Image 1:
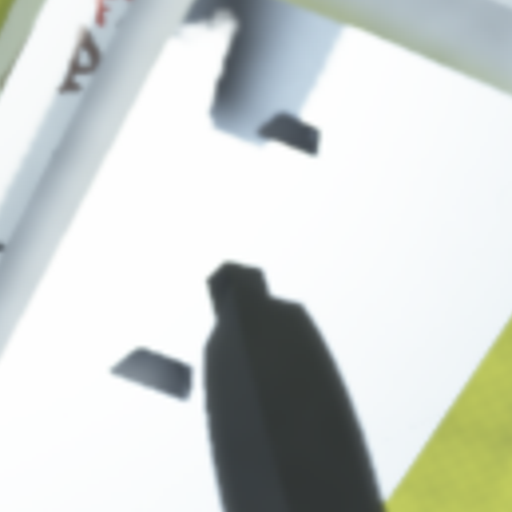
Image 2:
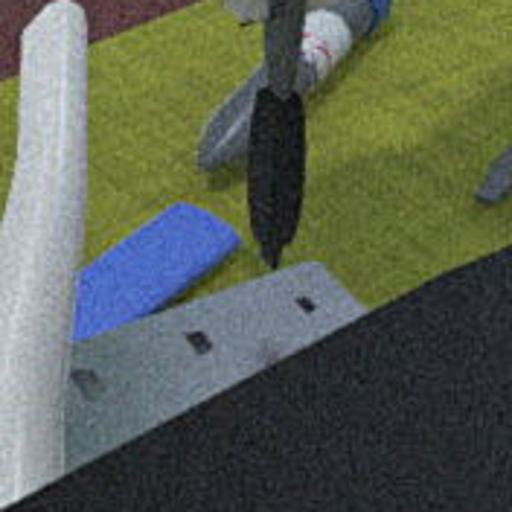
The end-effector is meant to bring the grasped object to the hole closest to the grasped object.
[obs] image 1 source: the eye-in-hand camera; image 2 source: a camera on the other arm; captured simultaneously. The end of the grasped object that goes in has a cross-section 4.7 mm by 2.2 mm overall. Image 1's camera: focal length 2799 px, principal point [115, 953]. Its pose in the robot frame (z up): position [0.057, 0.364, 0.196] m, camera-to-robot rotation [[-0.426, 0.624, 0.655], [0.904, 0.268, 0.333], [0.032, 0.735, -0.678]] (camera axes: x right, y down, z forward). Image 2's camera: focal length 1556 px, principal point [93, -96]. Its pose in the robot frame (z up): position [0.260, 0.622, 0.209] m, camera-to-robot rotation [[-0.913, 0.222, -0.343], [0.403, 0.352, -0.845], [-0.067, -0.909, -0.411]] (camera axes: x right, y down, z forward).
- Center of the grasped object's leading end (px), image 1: [238, 273]
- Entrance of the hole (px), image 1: [294, 133]
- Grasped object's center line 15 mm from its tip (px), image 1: [277, 414]
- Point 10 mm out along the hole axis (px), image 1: [305, 213]
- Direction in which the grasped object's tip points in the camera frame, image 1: [-0.14, -0.76, 0.63]
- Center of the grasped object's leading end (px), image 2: [271, 261]
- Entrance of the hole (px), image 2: [306, 304]
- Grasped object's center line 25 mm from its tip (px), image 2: [276, 153]
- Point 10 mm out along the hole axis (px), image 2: [305, 259]
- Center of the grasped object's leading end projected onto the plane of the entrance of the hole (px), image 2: [272, 307]
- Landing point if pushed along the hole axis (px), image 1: [229, 190]

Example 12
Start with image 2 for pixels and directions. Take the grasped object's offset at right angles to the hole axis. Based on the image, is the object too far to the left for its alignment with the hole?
Yes

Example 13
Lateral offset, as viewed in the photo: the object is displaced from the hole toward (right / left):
Left

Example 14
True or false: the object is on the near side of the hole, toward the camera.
True

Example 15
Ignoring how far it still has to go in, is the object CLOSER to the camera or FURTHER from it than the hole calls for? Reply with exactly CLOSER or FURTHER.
CLOSER

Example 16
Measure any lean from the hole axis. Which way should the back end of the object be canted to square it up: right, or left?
It should be canted left.

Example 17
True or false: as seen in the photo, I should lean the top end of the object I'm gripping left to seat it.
True

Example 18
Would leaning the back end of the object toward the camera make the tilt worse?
Yes

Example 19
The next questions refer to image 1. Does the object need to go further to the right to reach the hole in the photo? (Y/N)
Y

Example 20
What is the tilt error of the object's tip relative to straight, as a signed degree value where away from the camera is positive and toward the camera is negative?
-4°

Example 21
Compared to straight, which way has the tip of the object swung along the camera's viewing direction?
Toward the camera
